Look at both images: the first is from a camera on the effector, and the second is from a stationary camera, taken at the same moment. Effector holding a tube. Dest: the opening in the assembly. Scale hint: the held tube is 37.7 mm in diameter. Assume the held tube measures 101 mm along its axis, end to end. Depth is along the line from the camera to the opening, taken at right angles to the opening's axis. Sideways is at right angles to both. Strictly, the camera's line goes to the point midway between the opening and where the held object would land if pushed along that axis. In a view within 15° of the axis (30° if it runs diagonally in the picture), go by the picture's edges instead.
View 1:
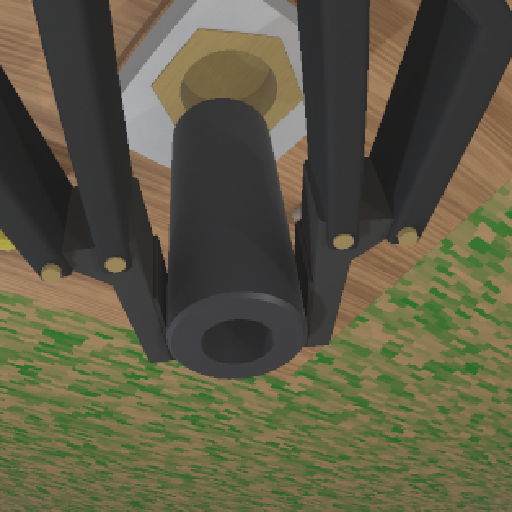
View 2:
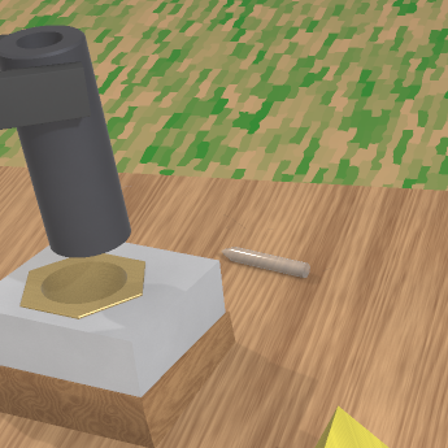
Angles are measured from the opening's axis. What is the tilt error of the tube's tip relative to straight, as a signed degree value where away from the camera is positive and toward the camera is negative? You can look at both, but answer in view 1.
+4°

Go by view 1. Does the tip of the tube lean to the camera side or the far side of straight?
It leans to the far side, by 4°.

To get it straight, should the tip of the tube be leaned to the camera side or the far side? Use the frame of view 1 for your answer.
Lean it 4° to the camera side.

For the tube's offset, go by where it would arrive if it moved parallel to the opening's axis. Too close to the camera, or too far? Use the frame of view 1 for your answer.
Too far.

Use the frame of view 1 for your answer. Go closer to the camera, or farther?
Closer.

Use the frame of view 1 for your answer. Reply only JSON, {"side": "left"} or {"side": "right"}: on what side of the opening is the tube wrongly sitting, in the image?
{"side": "left"}
